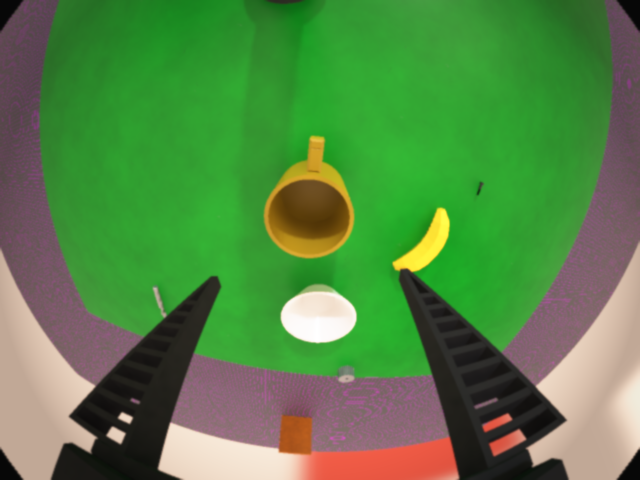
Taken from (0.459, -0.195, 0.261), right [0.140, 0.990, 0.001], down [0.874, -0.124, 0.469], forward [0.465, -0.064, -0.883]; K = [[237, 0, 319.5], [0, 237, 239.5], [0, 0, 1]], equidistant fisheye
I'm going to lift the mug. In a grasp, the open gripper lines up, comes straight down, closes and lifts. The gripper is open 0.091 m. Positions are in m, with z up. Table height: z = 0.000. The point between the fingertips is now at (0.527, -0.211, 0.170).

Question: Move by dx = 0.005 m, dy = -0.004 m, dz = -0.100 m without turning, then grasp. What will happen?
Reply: It's held firmly, and lifts cleanly.

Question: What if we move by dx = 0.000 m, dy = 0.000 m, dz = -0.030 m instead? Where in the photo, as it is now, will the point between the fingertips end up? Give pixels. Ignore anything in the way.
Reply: (309, 248)

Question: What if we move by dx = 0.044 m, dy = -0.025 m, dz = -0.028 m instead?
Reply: (284, 308)
